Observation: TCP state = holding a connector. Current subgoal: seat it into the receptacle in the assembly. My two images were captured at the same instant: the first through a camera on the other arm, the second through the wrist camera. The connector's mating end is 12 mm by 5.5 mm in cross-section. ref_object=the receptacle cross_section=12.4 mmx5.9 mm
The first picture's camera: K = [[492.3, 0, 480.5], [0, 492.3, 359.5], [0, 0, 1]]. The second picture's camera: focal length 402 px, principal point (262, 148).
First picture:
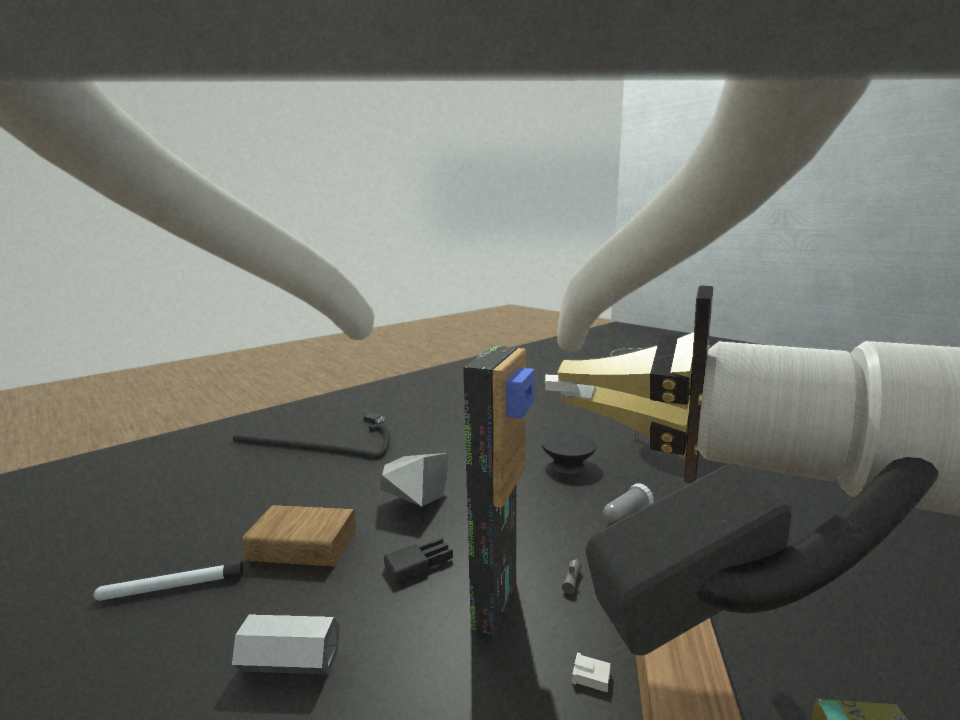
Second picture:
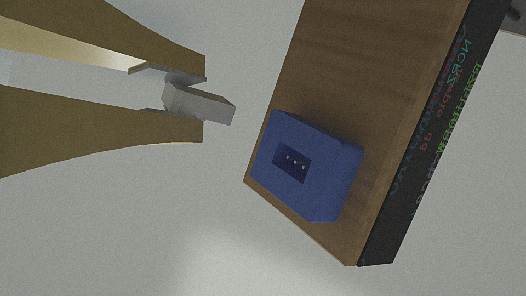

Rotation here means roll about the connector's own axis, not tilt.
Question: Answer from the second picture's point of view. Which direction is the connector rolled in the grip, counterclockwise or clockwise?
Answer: Clockwise
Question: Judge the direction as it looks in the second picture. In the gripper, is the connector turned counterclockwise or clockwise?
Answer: Clockwise
